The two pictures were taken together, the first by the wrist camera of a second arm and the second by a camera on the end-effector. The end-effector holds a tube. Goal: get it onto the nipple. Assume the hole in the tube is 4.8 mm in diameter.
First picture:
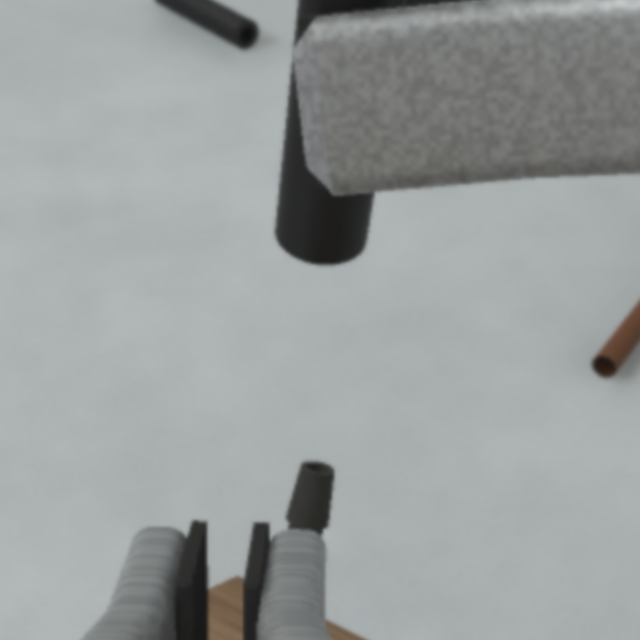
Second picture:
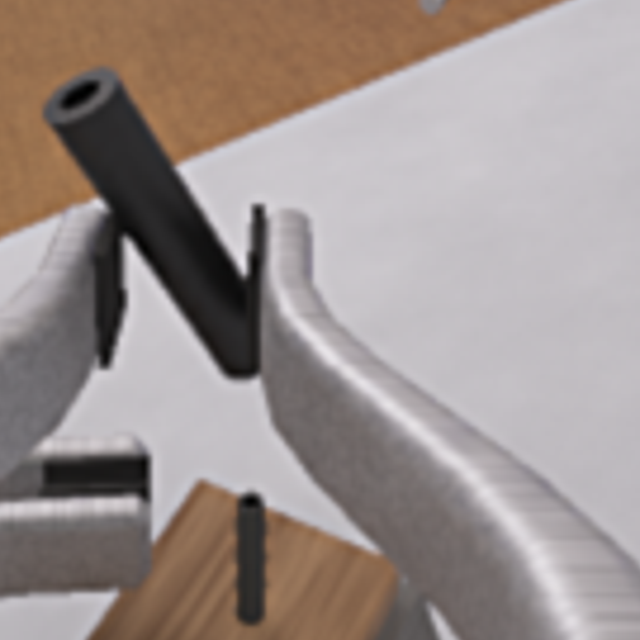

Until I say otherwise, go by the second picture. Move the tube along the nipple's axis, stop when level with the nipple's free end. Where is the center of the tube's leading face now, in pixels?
(252, 476)
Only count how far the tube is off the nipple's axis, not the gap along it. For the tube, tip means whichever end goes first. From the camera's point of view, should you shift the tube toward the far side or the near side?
The near side
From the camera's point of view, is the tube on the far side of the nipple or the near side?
The far side
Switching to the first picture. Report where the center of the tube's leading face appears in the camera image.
(320, 237)
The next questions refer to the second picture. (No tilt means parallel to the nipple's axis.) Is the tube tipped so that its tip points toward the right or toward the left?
Its tip points toward the right.
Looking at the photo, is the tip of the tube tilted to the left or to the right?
To the right.
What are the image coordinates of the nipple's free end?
(251, 501)
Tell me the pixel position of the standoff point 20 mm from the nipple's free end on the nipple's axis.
(251, 395)
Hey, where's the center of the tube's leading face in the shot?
(252, 355)
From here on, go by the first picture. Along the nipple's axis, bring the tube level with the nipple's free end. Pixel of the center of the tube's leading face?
(278, 458)
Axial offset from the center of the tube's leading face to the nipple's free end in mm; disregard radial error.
22.7 mm
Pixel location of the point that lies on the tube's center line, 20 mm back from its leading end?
(345, 50)
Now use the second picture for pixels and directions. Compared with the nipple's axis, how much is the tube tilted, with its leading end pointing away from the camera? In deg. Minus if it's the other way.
-1.0
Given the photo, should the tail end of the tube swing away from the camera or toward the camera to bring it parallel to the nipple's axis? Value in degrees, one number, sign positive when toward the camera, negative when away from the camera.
1.0
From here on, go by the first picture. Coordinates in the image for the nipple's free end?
(317, 467)
